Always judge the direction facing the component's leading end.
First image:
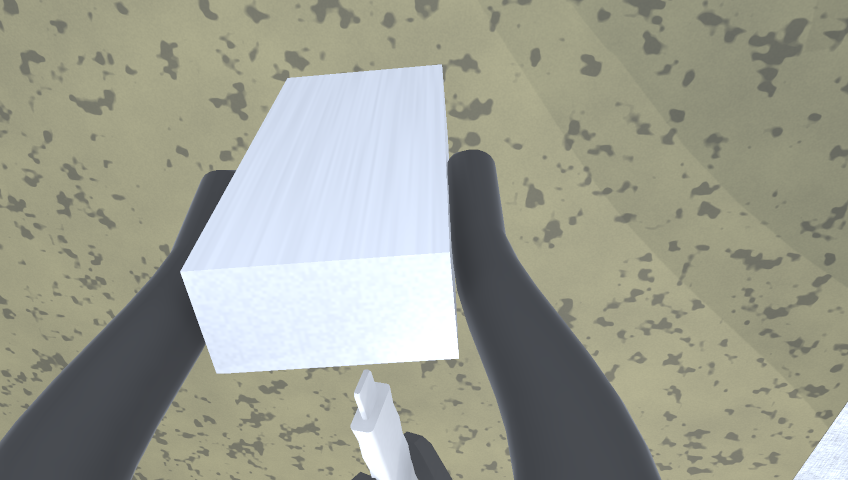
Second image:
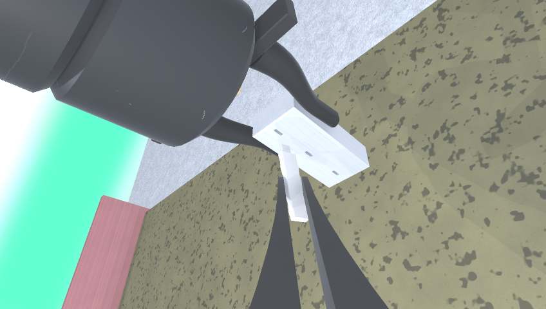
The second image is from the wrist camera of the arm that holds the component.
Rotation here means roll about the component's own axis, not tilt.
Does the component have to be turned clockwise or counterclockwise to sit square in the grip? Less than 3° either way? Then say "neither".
Clockwise
